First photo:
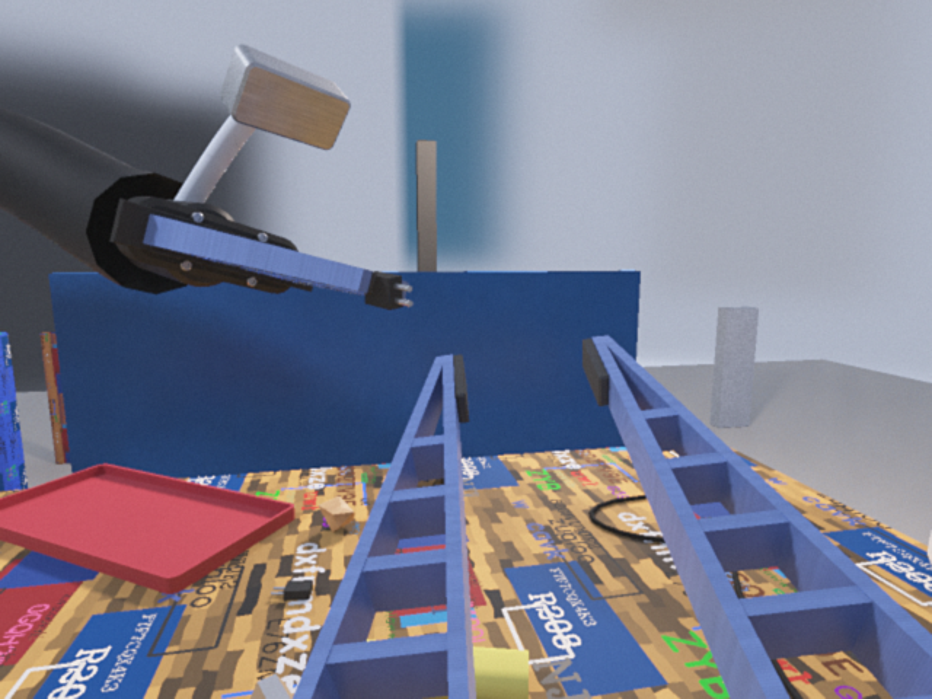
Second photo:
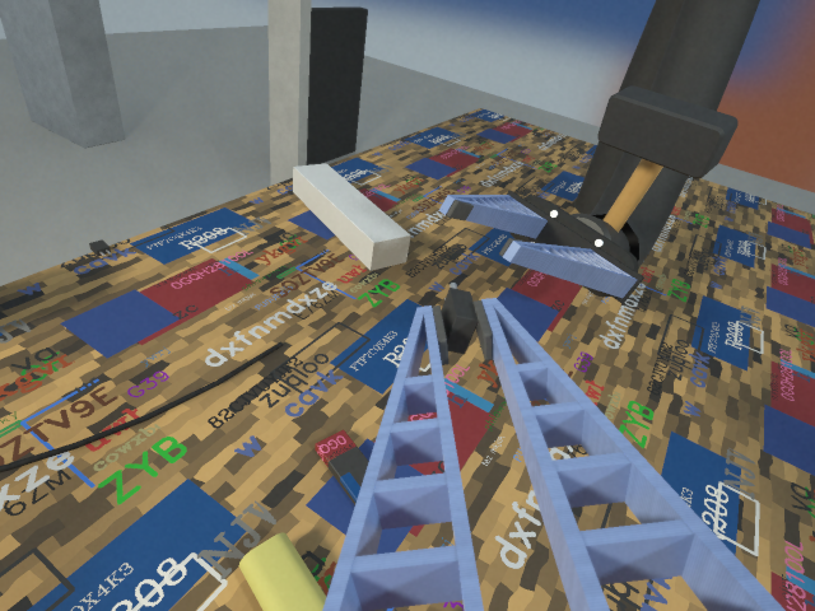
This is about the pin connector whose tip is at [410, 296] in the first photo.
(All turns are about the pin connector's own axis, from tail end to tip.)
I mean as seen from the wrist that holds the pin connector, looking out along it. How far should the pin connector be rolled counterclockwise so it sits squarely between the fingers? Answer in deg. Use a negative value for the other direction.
22
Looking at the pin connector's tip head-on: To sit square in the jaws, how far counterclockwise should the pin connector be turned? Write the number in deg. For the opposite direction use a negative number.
-22
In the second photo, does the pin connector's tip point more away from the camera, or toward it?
Away
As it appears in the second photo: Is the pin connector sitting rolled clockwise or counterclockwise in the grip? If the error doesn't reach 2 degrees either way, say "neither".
Clockwise
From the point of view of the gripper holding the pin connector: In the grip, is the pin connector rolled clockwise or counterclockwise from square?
Clockwise
